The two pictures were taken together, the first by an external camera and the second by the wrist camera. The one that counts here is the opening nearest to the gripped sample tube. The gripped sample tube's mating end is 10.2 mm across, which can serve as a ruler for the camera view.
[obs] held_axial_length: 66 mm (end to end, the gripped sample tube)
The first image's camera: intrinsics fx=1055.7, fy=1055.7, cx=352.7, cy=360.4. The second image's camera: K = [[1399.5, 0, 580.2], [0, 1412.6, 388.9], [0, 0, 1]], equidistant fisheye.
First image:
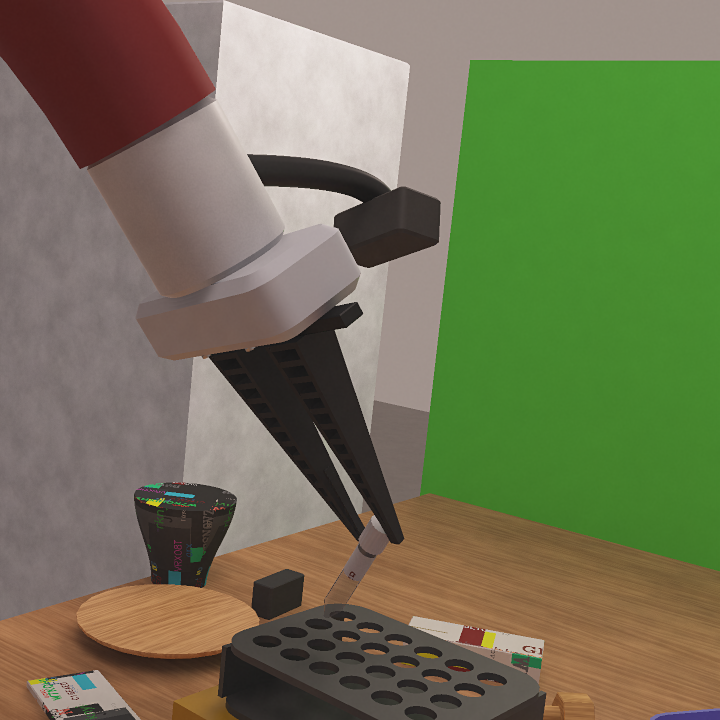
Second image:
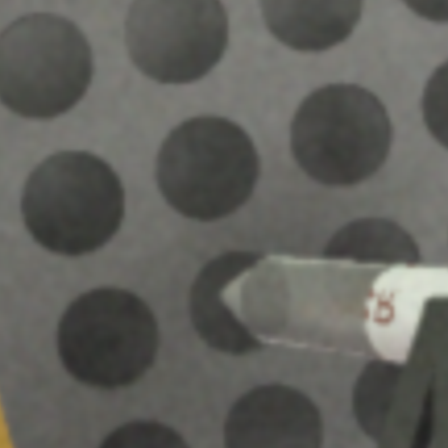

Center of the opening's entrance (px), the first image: [321, 644]
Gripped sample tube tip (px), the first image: [326, 616]
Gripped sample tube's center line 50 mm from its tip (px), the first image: [368, 547]
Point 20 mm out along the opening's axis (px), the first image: [325, 605]
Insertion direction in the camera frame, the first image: [-0.10, 0.99, 0.13]
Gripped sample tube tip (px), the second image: [230, 295]
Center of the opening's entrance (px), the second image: [240, 303]
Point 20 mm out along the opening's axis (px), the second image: [252, 323]
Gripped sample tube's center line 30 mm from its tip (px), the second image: [386, 311]
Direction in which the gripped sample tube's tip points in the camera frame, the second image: [-0.76, -0.11, 0.65]
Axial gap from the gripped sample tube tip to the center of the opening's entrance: 14 mm
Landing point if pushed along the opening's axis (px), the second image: [223, 283]
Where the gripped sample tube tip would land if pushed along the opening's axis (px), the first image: [323, 642]

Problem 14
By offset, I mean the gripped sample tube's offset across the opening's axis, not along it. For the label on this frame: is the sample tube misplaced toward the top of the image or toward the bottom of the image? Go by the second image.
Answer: Top

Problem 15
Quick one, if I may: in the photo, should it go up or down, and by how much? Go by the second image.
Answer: Down, 3 mm

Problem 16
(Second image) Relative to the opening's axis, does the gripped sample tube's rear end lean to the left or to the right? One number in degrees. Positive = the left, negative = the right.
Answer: -31

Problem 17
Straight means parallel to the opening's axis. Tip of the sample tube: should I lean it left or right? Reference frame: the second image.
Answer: Right.
